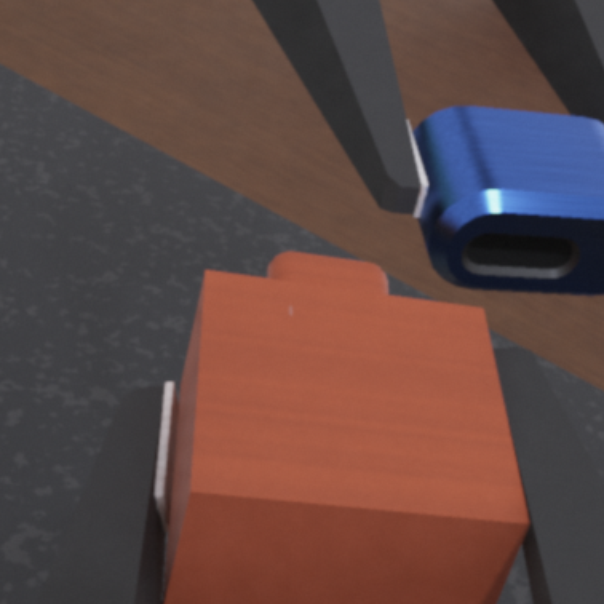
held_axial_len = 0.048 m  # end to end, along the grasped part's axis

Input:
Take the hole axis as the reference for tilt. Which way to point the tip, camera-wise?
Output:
Toward the camera.
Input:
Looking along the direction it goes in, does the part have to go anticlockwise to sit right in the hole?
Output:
Yes
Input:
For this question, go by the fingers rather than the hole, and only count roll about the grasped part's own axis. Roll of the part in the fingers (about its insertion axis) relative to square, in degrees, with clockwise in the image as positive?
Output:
17°
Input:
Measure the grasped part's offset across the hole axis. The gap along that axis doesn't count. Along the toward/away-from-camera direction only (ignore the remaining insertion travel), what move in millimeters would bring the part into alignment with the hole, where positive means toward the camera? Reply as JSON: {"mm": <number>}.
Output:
{"mm": -12.9}
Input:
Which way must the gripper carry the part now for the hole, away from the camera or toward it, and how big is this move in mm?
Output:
Away from the camera, 12.9 mm.
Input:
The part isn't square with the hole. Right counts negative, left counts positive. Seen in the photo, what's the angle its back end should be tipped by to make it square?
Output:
-4°
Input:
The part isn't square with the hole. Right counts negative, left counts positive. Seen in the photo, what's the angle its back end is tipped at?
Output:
4°
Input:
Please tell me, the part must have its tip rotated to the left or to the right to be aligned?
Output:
To the left.
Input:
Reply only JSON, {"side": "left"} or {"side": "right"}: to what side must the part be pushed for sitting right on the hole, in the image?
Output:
{"side": "right"}
